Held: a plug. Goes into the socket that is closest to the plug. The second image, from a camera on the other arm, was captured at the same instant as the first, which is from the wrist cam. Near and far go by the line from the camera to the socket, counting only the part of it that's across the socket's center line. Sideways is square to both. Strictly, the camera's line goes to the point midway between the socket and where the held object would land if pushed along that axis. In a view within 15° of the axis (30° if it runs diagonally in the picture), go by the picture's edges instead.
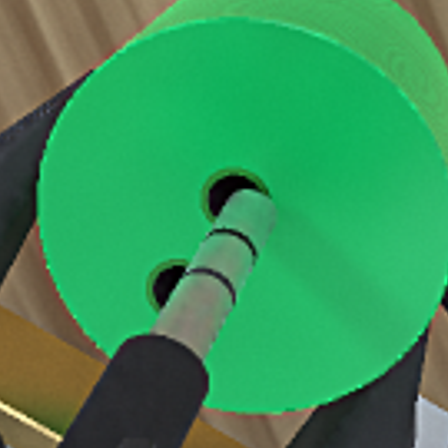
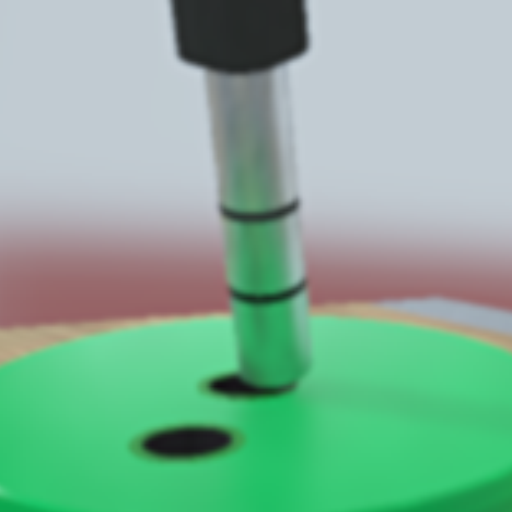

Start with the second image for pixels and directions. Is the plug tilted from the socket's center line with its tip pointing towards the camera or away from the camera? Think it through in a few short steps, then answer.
If it were straight, the plug would be seen about 72° from end-on
It's seen about 57° from end-on
Its tail end leans 72 - 57 = 15° towards the camera, so its tip points away from the camera
=> away

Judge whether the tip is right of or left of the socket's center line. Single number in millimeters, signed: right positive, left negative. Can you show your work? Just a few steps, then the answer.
Tip at (276,375), socket at (247,384)
Gap along the axis ≈ 0.8 mm
Pushed straight in, it lands at (276,383)
Its miss has a component of 28.9 px right
Scale that way ≈ 11.88 px/mm
Offset = 28.9 / 11.88 = 2.4 mm
=> 2.4

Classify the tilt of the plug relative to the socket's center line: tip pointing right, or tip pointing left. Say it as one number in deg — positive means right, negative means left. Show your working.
Tip at (276,375)
30 mm back along its center line: (243,48)
If it were straight, that would be at (279,30)
The difference has a component of 35.1 px left
At about 12.92 px/mm, that's 35.1 / 12.92 = 2.7 mm
Its tail end leans asin(2.7 / 30) = 5° that way, so its tip points right
=> 5
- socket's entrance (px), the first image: (235,201)
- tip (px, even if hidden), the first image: (254,207)
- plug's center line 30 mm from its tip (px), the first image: (161,373)
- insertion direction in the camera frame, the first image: [0.07, -0.28, 0.96]
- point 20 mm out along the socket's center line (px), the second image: (248,157)
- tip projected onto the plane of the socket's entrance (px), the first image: (255,205)
